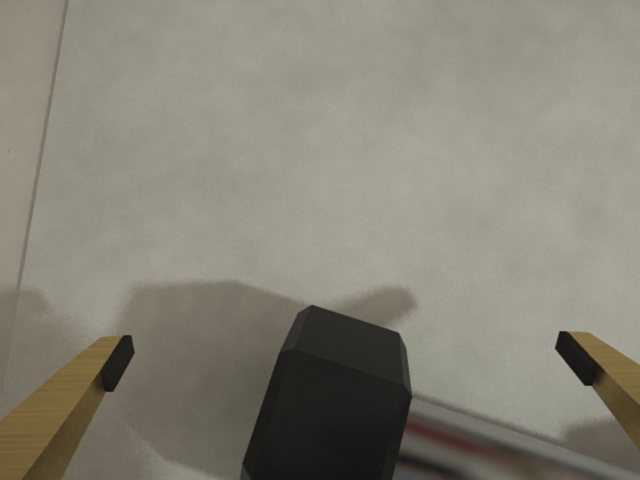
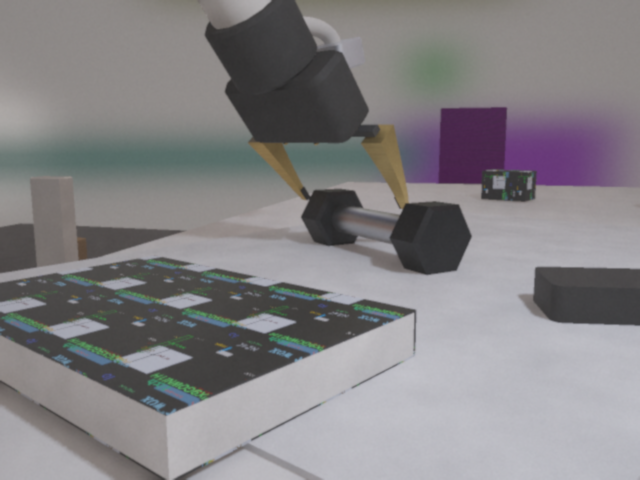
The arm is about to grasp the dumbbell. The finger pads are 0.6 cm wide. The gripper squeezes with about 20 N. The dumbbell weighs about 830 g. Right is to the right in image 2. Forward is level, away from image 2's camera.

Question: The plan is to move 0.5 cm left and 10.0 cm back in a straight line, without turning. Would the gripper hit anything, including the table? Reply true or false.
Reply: true
